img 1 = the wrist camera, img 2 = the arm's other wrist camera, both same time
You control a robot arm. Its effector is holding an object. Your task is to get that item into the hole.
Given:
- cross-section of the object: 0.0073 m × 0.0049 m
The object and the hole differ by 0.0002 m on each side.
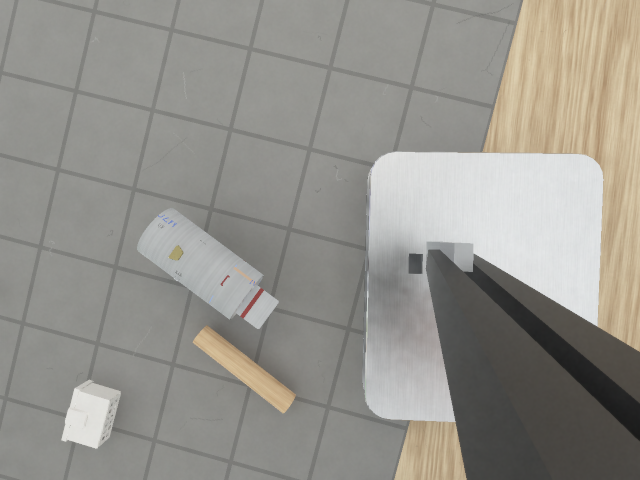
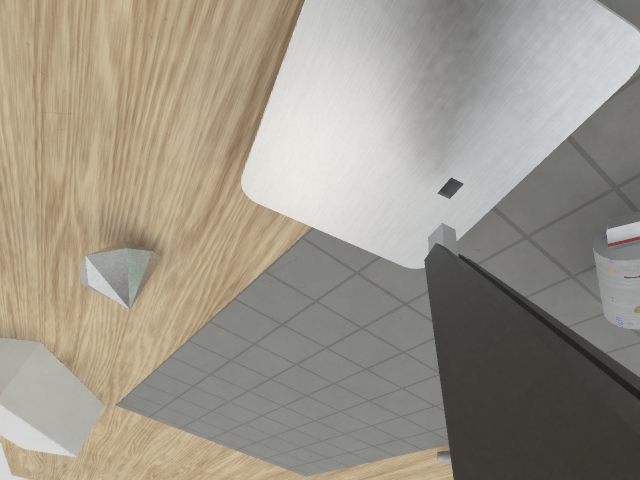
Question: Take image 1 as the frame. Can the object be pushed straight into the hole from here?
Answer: Not yet. Tilt the object's tail end 2 deg left, pivoting on its tip. Shift the object 2 mm left and 5 mm down in the image. Then push it straight in.
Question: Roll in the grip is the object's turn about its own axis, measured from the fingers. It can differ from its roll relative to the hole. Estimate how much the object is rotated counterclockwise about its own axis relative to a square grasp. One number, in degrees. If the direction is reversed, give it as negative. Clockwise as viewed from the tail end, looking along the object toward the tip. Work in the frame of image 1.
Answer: 0
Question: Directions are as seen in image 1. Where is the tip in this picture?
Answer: (433, 252)
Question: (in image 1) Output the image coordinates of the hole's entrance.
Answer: (415, 263)
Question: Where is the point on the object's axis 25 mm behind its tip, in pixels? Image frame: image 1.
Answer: (462, 257)
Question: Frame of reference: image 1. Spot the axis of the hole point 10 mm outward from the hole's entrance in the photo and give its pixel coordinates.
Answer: (421, 266)
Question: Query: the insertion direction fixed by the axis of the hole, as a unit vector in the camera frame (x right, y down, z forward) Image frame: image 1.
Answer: [0.04, -0.02, 1.00]
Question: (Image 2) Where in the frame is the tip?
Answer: (441, 233)
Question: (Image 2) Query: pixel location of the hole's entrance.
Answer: (450, 188)
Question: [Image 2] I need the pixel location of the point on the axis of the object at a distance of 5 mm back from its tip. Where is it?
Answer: (442, 244)
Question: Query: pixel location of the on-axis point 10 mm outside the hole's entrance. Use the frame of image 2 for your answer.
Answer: (453, 206)
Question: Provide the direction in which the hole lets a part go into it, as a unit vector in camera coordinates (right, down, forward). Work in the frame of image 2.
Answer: [0.14, -0.69, 0.71]
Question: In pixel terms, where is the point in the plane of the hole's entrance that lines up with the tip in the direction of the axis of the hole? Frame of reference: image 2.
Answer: (436, 197)
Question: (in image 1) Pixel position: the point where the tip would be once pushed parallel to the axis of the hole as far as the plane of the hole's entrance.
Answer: (420, 249)
